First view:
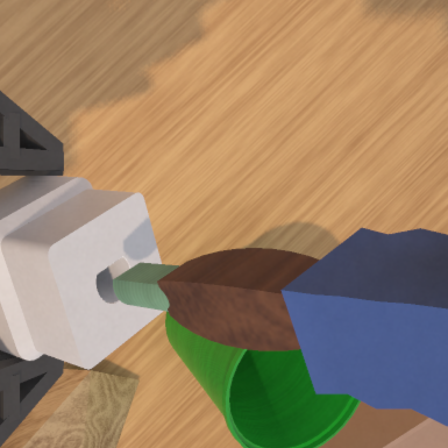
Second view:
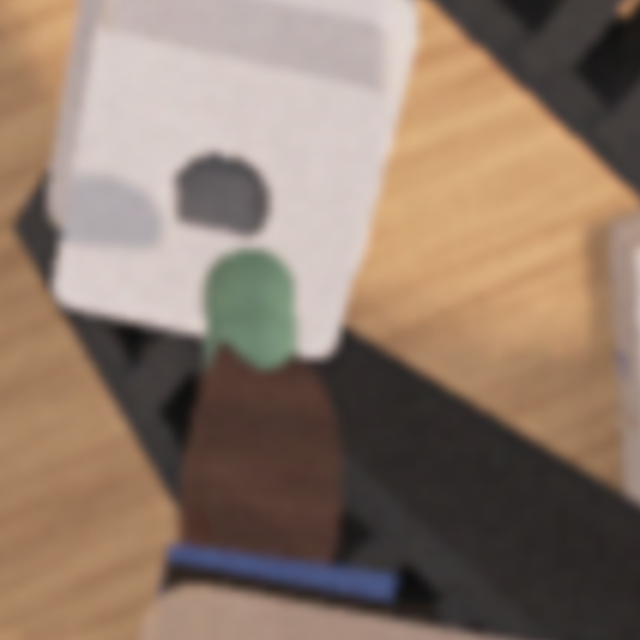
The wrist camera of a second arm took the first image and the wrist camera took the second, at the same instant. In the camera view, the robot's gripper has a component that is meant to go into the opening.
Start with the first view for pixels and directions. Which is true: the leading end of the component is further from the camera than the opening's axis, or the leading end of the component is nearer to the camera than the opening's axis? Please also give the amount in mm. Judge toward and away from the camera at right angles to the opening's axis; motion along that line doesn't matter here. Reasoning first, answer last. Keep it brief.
The first view: tip at [130, 282], opening at [114, 278]
The second view: tip at [249, 284], opening at [219, 202]
Let g be the gap along the axis, d the offset away from the first view's camera, and s the offset downward in the first view
s ≈ 0.0 mm
In the first view it looks 1.8 mm out along the axis: 0.71 g + 0.71 d = 1.8
In the second view it looks 4.2 mm out along the axis: 0.43 g - 0.6 d - 0.67 s = 4.2
Solving: g = 5.6 mm, d = -3.0 mm
Answer: Nearer, 3.0 mm
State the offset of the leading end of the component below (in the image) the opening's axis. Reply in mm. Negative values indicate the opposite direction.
0.0
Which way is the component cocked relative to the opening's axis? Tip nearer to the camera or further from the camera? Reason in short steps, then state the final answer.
If it were straight, the component would be seen about 46° from end-on
It's seen about 38° from end-on
Its back end leans 46 - 38 = 8° nearer to the camera, so its tip points further from the camera
Answer: Further
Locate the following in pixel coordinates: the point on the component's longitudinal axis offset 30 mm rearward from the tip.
[360, 310]
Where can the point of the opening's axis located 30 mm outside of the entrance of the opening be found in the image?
[342, 326]
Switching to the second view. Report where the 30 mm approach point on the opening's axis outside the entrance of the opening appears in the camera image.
[188, 480]
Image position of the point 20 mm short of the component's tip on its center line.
[259, 521]
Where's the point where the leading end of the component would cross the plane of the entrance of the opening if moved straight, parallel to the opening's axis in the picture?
[253, 238]
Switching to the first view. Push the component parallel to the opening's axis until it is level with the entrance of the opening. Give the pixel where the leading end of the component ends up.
[97, 275]
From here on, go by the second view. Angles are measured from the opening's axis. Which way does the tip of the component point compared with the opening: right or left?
Left
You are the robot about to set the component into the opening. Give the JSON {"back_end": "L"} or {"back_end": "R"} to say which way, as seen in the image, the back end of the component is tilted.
{"back_end": "R"}
